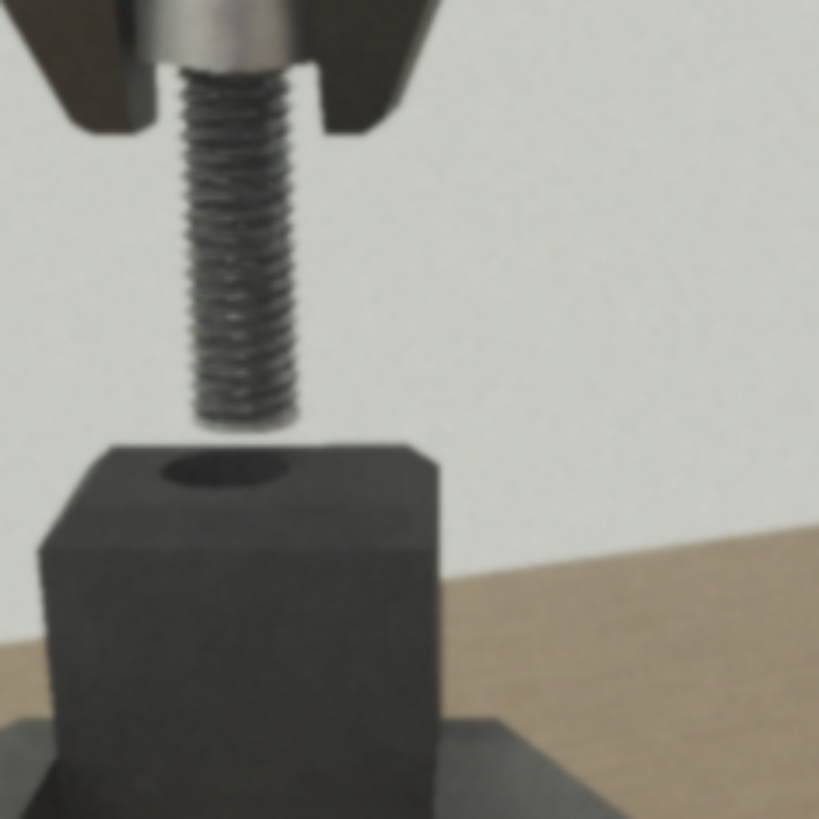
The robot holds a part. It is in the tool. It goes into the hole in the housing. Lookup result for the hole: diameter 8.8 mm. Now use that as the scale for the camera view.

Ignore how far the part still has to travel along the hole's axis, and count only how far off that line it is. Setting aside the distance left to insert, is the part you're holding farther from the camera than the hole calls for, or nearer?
Farther
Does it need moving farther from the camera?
No.
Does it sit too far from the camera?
Yes.
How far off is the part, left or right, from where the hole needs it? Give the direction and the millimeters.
1.6 mm right
